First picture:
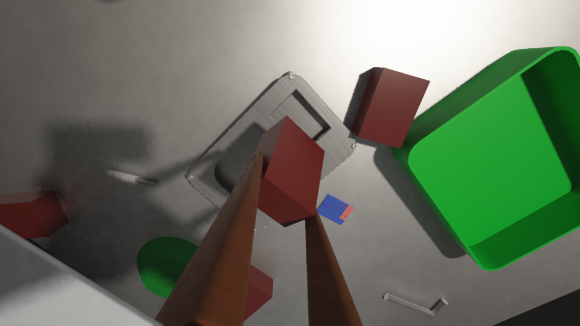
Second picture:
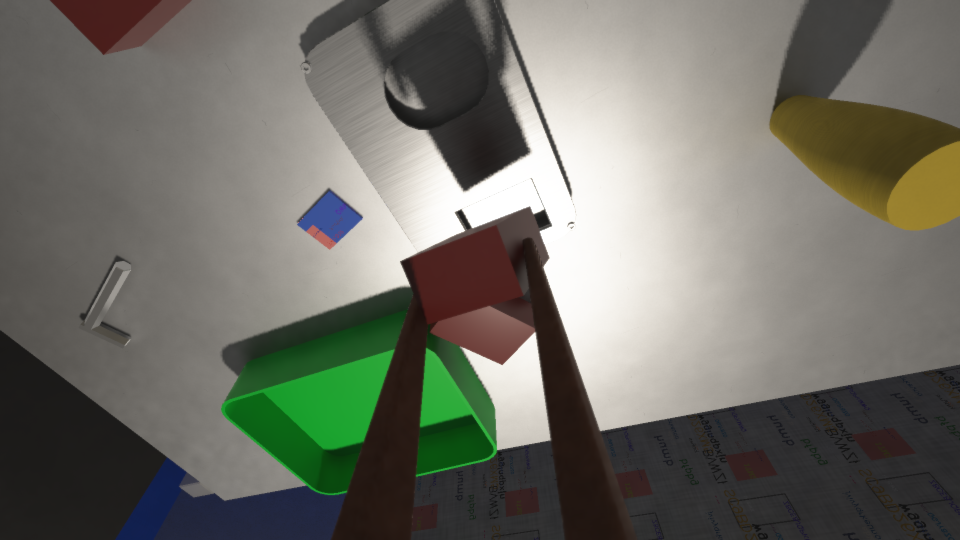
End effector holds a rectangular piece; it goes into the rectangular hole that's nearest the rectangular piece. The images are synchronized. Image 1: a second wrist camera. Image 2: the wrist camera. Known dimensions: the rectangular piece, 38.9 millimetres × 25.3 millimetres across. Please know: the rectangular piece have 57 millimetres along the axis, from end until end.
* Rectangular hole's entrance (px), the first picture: x=300, y=122
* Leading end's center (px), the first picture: x=293, y=142
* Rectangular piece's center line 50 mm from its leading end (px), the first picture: x=278, y=195
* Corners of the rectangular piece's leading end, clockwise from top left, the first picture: x=263, y=133, x=286, y=115, x=324, y=151, x=300, y=165
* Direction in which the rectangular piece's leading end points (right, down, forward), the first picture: [0.20, -0.70, 0.69]
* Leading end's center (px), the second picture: x=501, y=245
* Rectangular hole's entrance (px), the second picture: x=504, y=219
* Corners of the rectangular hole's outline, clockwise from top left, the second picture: x=456, y=212, x=530, y=179, x=551, y=225, x=480, y=254
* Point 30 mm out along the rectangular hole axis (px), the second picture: x=507, y=247
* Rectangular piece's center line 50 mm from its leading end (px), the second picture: x=465, y=273
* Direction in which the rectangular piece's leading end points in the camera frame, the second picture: [0.31, -0.26, 0.91]
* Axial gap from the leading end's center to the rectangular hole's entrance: 42 mm
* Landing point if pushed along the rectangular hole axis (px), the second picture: x=497, y=205
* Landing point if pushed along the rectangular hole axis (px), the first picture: x=292, y=129

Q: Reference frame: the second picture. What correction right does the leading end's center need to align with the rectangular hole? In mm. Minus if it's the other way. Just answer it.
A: +3

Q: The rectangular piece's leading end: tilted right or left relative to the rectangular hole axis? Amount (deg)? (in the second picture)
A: Right, 16 degrees

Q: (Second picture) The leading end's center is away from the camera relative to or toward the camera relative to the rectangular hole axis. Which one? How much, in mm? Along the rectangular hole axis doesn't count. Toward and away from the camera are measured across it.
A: Toward, 9 mm

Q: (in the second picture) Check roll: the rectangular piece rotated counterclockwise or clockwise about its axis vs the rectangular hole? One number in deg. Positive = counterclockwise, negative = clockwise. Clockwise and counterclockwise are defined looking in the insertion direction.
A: 0

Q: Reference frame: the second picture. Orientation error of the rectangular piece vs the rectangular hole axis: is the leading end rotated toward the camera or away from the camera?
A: Away

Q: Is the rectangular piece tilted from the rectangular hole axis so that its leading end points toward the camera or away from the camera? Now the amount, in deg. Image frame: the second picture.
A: Away, 22 degrees

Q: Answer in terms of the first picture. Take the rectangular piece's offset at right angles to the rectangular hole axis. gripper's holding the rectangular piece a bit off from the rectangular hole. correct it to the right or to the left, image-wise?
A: to the right

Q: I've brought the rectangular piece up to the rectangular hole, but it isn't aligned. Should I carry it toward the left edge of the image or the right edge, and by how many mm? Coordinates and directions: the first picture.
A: The right edge, 7 mm
